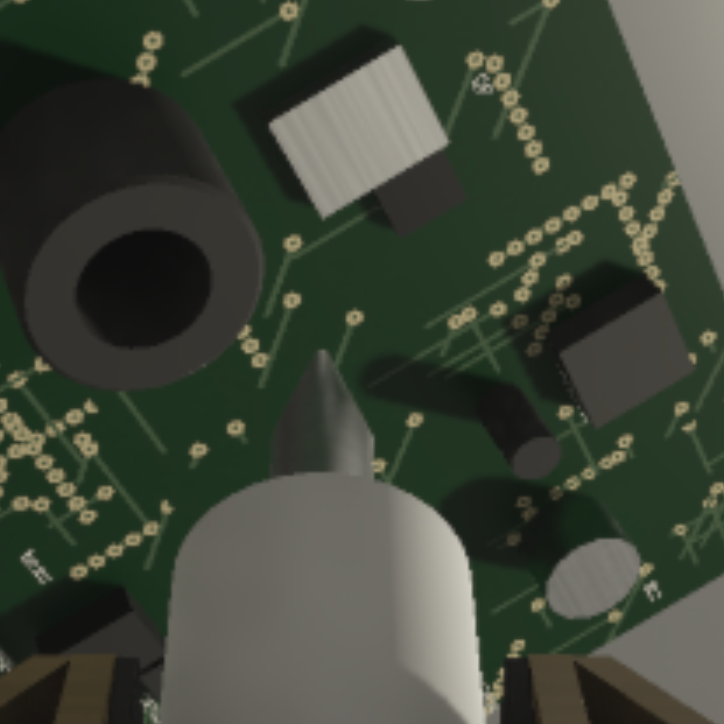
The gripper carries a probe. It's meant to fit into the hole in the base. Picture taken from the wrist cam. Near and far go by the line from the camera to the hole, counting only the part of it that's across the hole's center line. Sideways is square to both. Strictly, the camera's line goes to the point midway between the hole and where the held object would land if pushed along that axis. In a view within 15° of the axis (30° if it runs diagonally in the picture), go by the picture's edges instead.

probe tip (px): (321, 355)
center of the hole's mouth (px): (144, 290)
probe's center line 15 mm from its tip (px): (321, 545)
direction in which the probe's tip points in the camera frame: [0.00, -0.58, 0.82]
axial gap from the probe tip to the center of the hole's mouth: 9.4 mm
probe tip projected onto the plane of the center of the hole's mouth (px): (268, 262)
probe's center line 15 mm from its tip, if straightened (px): (424, 534)
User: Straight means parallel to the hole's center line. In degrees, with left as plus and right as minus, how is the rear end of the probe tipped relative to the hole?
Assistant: +17°
